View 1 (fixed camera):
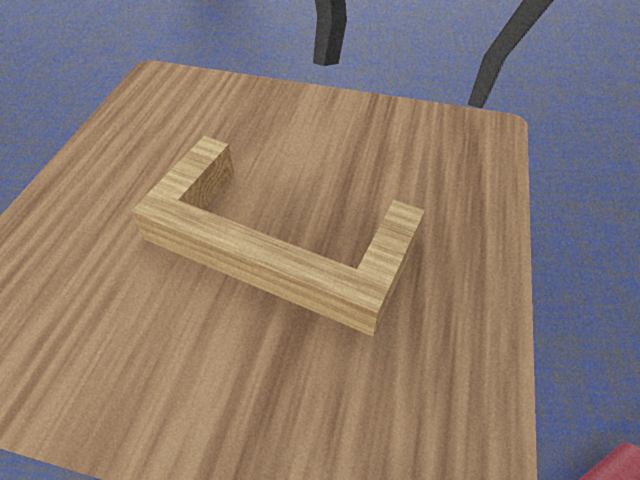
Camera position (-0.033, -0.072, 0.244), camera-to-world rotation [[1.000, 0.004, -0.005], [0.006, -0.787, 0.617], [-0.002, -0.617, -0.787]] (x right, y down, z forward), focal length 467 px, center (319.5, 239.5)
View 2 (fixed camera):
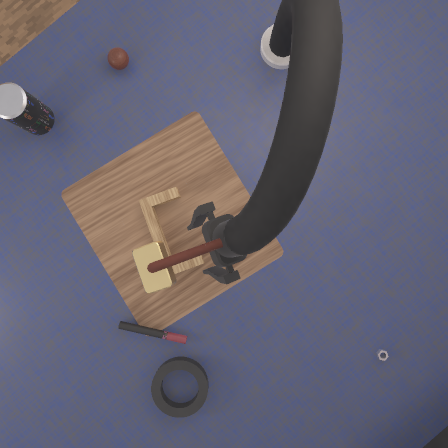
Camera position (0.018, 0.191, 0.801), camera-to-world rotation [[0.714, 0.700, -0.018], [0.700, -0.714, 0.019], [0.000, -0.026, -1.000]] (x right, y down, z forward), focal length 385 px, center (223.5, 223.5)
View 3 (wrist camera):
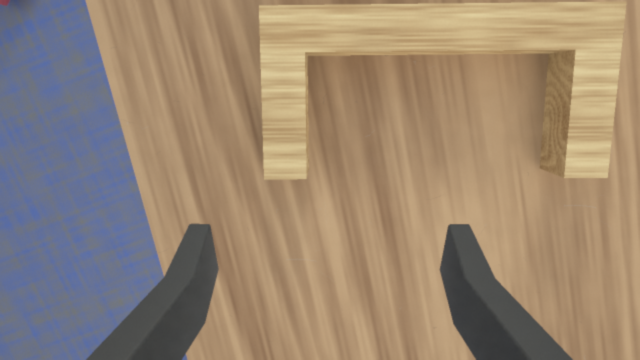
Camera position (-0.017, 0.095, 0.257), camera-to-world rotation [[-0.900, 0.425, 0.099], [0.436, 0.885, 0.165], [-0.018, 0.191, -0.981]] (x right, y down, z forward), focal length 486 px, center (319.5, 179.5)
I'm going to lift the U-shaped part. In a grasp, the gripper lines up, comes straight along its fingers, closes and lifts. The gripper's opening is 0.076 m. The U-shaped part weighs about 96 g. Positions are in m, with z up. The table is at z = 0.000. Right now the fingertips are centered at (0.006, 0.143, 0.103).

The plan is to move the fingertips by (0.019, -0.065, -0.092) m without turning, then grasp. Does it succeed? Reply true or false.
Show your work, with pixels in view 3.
Open fingertips: (163, 91) and (314, 90)
Their height above the table: 0.011 m
Way in: clear.
The fingers overlap it by 0.023 m from their tips.
Width at the pads: 0.020 m
Once gripped, the pads press on it head-on.
Weight: about 96 g
Center of mass: (432, 66)
The pads can hold that.
Answer: true

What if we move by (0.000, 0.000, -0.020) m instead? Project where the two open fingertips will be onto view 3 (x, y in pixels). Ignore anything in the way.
(226, 230) and (431, 231)

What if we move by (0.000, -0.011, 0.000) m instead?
(199, 219) and (430, 219)
